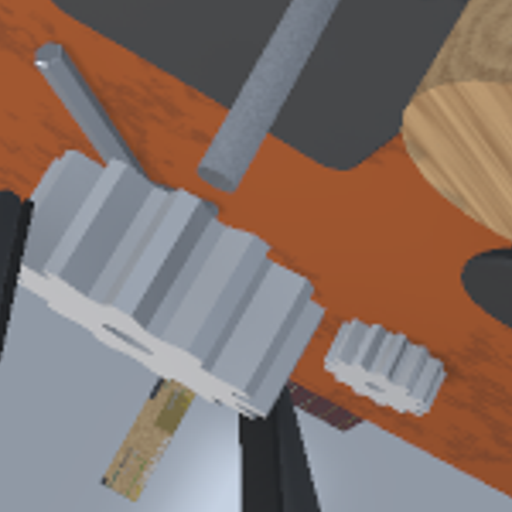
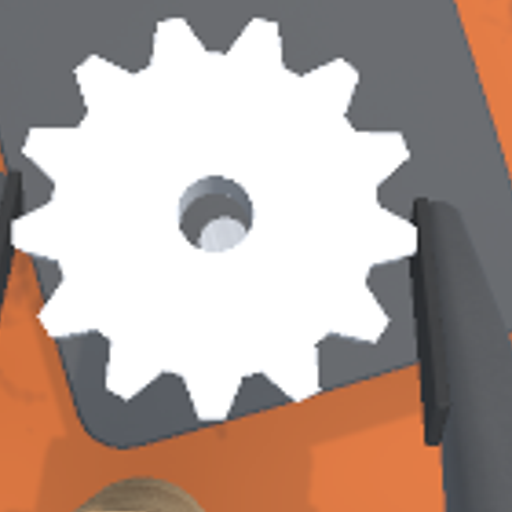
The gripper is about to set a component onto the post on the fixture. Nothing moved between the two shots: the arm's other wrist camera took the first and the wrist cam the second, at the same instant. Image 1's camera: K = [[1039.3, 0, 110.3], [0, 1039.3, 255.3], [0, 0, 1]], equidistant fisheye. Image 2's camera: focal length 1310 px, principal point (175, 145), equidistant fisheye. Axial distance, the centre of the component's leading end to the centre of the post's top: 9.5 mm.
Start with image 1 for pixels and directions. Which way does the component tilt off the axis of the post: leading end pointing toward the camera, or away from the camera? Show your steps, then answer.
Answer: If it were straight, the component would be seen about 74° from end-on
It's seen about 77° from end-on
Its back end leans 77 - 74 = 3° away from the camera, so its leading end points toward the camera
So: toward

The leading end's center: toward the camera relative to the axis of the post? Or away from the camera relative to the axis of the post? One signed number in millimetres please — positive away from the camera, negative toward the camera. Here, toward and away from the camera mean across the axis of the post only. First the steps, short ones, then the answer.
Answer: Leading end at (187, 239), post at (216, 179)
Gap along the axis ≈ 9.5 mm
Pushed straight on, it lands at (217, 186)
Its miss has a component of 4.7 px away from the camera
Scale that way ≈ 2.26 px/mm
Offset = 4.7 / 2.26 = 2.1 mm
So: 2.1

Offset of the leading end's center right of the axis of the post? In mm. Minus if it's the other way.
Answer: 0.7

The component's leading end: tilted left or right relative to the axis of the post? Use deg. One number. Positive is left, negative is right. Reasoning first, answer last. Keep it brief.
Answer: Leading end at (187, 239)
10 mm back along its center line: (153, 296)
If it were straight, that would be at (155, 297)
The difference has a component of 1.6 px left
At about 6.9 px/mm, that's 1.6 / 6.9 = 0.2 mm
Its back end leans asin(0.2 / 10) = 1° that way, so its leading end points right
So: -1
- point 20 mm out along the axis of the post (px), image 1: (150, 295)
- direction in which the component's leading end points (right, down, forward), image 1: [0.51, -0.84, 0.17]
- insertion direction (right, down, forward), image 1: [0.49, -0.84, 0.23]
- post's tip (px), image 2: (224, 242)
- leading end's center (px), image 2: (214, 227)
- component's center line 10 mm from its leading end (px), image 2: (214, 220)
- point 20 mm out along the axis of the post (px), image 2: (226, 239)
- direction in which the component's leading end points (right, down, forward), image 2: [0.02, 0.15, 0.99]
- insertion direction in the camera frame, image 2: [0.03, 0.09, 1.00]
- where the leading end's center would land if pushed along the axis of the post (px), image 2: (214, 229)

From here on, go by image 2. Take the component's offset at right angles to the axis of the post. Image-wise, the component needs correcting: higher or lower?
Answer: Lower
